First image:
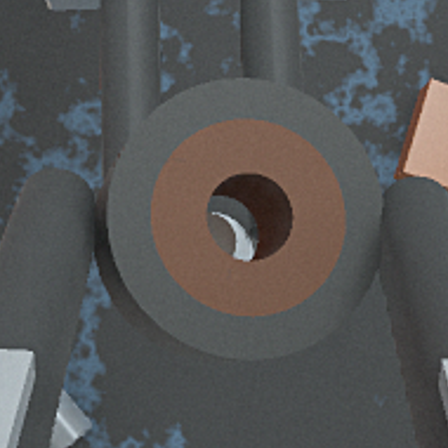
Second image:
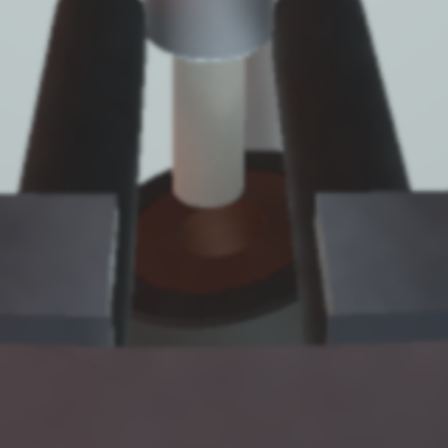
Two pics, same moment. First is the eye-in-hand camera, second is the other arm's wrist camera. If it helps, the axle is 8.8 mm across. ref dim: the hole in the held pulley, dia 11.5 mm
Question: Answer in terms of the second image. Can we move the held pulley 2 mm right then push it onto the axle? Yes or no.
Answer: No. That move goes the wrong way. Tilt the held pulley's back end 12.1° left, pivoting on its leading end. Move the held pulley 2 mm left. Then push it straight on.
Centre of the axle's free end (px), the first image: [207, 241]
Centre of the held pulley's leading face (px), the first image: [219, 234]
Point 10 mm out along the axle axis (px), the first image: [206, 232]
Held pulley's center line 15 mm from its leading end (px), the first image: [243, 220]
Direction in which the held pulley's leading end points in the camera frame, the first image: [-0.21, 0.31, 0.93]
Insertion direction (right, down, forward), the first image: [0.00, 0.30, 0.95]
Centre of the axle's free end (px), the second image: [207, 187]
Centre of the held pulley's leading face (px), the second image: [222, 228]
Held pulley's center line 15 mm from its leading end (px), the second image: [244, 313]
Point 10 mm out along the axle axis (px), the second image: [207, 249]
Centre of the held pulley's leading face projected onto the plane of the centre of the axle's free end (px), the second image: [222, 187]
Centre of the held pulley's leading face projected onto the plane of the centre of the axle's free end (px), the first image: [219, 240]
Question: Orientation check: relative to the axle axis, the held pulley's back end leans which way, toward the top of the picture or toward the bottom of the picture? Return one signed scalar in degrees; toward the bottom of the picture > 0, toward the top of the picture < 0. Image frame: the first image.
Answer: -0.5
